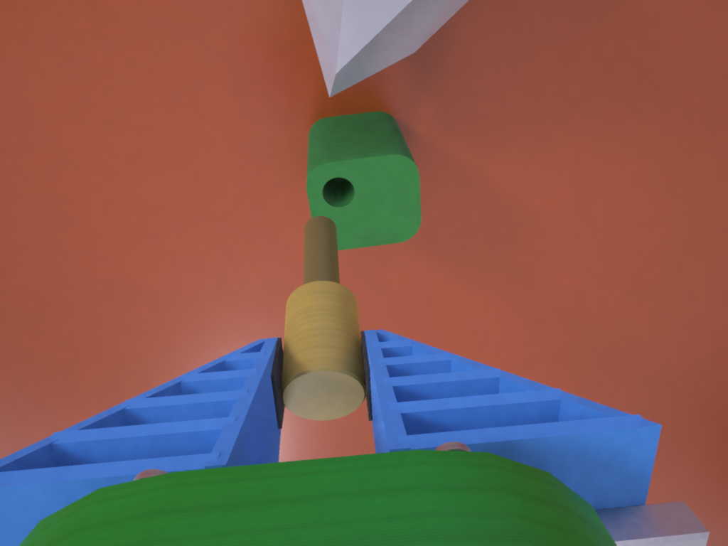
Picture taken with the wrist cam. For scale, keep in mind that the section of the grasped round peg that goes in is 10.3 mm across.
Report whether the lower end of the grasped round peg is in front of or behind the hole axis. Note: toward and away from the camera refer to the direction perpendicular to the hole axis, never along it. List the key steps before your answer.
Tip at [320, 229], hole at [338, 192]
Gap along the axis ≈ 14.4 mm
Pushed straight in, it lands at [320, 209]
Its miss has a component of 16.3 px away from the viewer
Scale that way ≈ 2.66 px/mm
Offset = 16.3 / 2.66 = 6.1 mm
Answer: behind
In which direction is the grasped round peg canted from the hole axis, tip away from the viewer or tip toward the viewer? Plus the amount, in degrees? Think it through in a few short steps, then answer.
Tip at [320, 229]
50 mm back along its center line: [322, 346]
If it were straight, that would be at [321, 329]
The difference has a component of 17.1 px away from the viewer
At about 3.15 px/mm, that's 17.1 / 3.15 = 5.4 mm
Its tail end leans asin(5.4 / 50) = 6° that way, so its tip points toward the viewer
Answer: toward, 6°
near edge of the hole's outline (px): [338, 177]
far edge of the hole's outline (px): [339, 207]
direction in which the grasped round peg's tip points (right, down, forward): [-0.08, -0.64, 0.76]
